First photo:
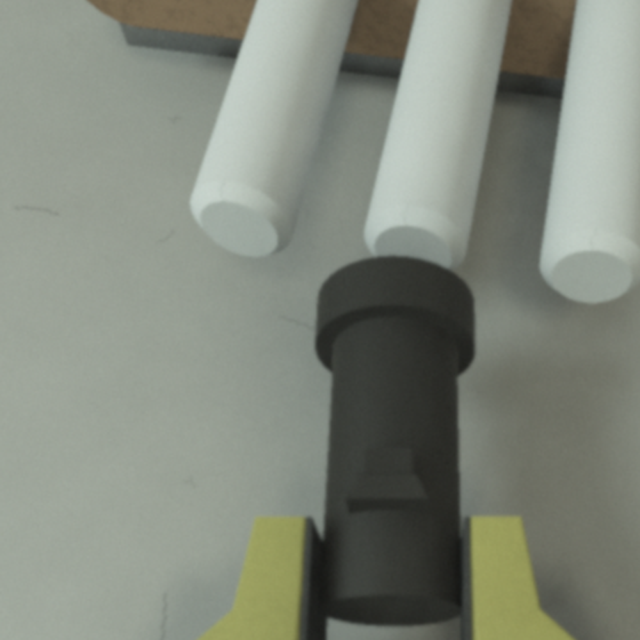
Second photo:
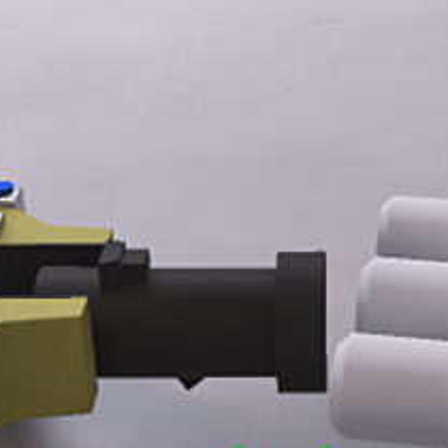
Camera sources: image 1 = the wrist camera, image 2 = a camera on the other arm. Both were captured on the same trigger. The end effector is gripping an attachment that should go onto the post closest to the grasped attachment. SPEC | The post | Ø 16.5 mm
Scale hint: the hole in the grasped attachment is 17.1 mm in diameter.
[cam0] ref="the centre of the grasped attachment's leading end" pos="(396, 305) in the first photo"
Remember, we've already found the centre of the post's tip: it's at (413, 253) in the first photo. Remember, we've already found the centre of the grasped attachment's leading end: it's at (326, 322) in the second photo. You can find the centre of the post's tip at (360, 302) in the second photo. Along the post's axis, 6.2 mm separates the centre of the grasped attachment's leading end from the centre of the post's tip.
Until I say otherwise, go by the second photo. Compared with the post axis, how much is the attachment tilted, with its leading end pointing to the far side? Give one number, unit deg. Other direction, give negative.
8
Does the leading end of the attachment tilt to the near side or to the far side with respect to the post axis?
far side
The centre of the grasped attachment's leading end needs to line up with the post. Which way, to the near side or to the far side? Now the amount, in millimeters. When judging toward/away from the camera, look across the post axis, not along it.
near side, 4.1 mm
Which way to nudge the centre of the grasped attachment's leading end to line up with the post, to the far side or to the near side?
near side
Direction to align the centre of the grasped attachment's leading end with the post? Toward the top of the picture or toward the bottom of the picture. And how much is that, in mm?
up, 3.9 mm
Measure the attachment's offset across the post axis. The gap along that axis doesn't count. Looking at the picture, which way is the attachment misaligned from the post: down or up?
Down
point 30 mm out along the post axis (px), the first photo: (378, 420)
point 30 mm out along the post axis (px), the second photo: (194, 288)
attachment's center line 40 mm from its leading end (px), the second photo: (104, 323)
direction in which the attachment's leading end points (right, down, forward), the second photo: [1.00, 0.00, -0.02]
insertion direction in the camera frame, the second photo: [0.98, 0.09, -0.16]
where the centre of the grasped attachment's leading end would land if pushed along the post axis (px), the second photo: (361, 325)
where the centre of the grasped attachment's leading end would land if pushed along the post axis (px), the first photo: (403, 274)
